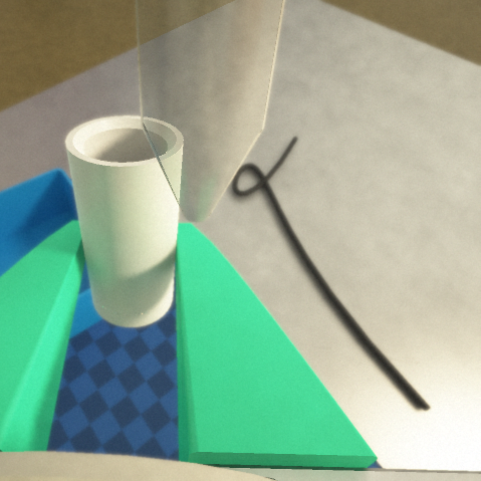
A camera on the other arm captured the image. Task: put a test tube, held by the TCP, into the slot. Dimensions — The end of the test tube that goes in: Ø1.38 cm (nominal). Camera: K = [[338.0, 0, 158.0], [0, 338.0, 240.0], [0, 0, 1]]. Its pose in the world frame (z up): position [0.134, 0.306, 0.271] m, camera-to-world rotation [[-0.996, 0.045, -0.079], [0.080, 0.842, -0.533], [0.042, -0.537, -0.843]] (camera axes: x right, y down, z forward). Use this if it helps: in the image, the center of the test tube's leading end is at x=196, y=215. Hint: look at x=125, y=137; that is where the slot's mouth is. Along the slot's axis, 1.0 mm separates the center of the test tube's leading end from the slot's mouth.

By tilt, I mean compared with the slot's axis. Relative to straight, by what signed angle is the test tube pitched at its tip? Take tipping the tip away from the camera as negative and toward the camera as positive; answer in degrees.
+5°
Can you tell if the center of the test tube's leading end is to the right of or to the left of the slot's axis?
right
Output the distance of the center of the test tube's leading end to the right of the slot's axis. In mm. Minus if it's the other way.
+12
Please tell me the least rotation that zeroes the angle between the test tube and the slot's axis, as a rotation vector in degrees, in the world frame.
[-5, -2, 0]
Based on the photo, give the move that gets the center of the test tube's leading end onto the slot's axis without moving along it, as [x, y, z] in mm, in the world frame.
[9.2, -26.2, -7.7]
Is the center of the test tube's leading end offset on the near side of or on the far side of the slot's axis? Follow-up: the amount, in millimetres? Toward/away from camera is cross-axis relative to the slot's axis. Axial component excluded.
near side, 26 mm
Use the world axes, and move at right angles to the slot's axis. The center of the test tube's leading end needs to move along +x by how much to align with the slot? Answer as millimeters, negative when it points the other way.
+9
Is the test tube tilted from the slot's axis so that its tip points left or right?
right
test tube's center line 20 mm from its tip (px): x=205, y=45
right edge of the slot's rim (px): x=168, y=138
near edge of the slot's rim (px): x=121, y=158
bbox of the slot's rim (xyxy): [81, 121, 167, 158]
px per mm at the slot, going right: 5.1
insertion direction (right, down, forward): [-0.02, 0.75, 0.66]
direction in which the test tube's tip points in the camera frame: [0.02, 0.81, 0.59]
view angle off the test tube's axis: 58°
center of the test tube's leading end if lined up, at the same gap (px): x=124, y=132
